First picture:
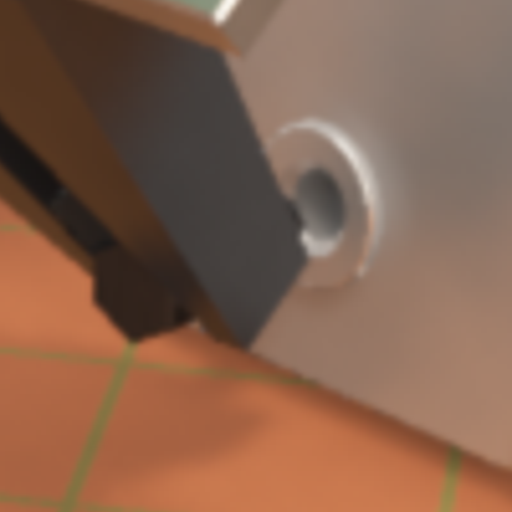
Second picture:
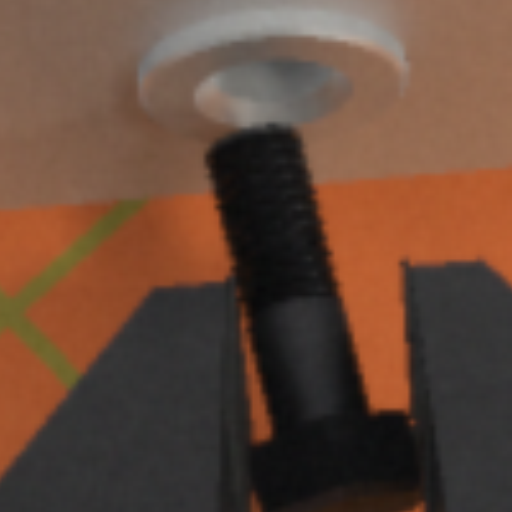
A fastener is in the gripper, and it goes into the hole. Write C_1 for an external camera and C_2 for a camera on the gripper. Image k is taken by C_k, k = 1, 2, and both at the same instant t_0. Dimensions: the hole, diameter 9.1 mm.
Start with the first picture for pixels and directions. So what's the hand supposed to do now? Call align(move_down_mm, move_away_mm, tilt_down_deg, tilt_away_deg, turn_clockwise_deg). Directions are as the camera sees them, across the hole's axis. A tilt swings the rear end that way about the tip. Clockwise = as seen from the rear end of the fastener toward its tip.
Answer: align(-0.5, -2.6, -5, 8, 0)
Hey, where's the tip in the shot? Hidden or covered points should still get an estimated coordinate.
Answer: (279, 221)
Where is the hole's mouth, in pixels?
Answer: (310, 208)
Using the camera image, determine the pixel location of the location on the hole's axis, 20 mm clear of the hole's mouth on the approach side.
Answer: (194, 242)
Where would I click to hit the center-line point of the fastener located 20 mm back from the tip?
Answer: (182, 266)
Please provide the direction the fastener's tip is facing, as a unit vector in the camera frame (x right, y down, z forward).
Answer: [0.63, -0.42, 0.65]
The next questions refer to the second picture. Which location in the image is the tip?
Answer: (252, 145)
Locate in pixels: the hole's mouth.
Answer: (273, 95)
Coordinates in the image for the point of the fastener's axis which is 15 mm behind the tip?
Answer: (297, 326)
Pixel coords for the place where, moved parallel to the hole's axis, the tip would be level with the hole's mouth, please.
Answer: (249, 106)
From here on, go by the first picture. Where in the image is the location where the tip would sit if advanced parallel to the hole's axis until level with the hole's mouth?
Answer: (297, 216)
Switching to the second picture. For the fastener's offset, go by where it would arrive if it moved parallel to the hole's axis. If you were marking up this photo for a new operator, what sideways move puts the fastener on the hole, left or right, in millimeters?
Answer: Right, 2.0 mm
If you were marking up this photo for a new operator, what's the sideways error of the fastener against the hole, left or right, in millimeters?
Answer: Left, 2.0 mm
